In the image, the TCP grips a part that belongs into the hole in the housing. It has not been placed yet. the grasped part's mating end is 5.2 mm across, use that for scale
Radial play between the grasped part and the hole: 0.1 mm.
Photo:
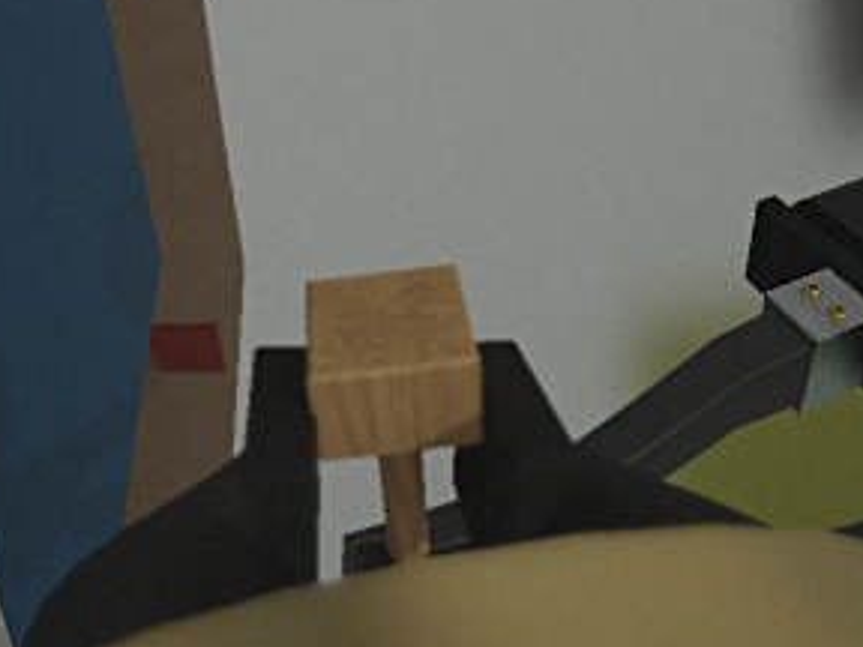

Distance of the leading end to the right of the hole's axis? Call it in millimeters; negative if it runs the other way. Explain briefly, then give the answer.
Leading end at x=408, y=548, hole at x=374, y=557
Gap along the axis ≈ 1.3 mm
Pushed straight in, it lands at x=408, y=554
Its miss has a component of 34.8 px right
Scale that way ≈ 7.76 px/mm
Offset = 34.8 / 7.76 = 4.5 mm
=> +4.5
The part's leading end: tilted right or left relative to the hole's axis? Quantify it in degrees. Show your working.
Leading end at x=408, y=548
30 mm back along its center line: x=393, y=389
If it were straight, that would be at x=410, y=386
The difference has a component of 16.7 px left
At about 9.11 px/mm, that's 16.7 / 9.11 = 1.8 mm
Its back end leans asin(1.8 / 30) = 3° that way, so its leading end points right
=> right, 3°
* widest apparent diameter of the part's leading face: 41 px
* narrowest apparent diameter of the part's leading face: 30 px
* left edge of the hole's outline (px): x=352, y=557
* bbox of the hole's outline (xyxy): [352, 541, 395, 573]
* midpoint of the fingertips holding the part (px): x=384, y=417
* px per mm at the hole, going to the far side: 5.8
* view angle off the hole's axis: 37°
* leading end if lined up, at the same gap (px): x=373, y=551
